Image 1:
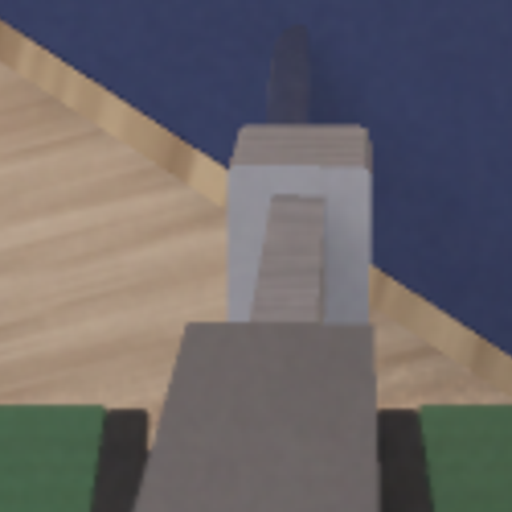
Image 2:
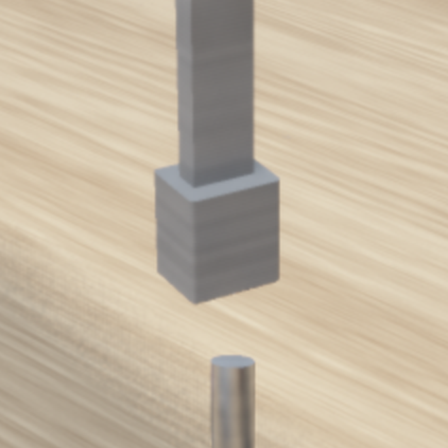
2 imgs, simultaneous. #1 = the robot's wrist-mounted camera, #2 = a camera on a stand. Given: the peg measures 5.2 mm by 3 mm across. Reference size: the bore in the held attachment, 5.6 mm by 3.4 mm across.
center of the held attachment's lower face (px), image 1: [303, 204]
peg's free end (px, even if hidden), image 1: [283, 181]
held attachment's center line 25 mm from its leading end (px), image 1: [292, 306]
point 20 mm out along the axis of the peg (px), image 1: [280, 256]
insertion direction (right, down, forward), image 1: [0.02, -0.16, 0.99]
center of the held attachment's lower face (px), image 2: [218, 277]
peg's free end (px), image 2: [232, 361]
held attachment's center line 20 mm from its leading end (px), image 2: [216, 115]
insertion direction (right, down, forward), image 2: [-0.05, 0.88, 0.47]
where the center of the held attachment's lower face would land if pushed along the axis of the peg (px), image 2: [218, 357]
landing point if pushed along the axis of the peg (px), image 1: [304, 169]

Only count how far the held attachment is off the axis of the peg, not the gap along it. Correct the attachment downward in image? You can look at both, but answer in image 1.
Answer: Yes

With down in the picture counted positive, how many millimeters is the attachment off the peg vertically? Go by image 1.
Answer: -1.0 mm

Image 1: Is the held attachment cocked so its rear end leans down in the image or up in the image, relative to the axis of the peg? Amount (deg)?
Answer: up, 1°

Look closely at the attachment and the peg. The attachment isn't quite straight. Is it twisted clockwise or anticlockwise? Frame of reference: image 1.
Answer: anticlockwise

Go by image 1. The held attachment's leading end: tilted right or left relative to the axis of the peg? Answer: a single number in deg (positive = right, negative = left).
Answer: 1

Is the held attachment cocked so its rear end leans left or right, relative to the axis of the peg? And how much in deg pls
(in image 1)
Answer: left, 1°

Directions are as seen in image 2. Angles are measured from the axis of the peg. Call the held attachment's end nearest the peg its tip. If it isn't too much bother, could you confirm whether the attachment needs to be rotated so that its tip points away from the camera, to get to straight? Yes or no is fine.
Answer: No
